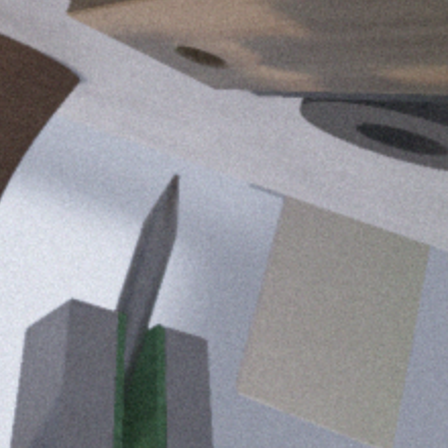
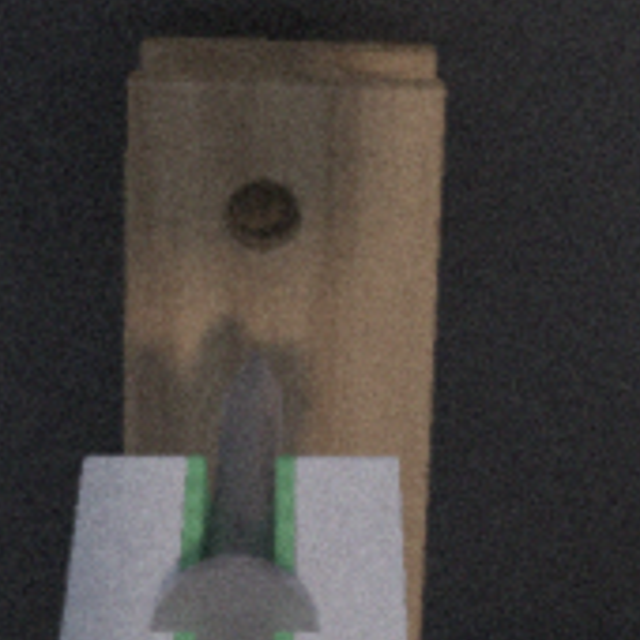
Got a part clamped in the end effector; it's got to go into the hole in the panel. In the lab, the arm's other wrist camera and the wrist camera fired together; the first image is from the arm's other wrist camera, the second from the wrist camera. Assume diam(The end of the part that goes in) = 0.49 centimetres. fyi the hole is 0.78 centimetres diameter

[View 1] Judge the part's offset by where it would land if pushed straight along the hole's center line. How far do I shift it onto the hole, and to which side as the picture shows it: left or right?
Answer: 1.9 mm to the left

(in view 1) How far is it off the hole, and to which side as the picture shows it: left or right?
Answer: 1.9 mm to the right

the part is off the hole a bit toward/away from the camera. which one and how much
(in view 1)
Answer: toward, 3.5 mm

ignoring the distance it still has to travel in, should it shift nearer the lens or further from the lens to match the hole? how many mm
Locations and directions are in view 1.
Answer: further from the lens, 3.5 mm
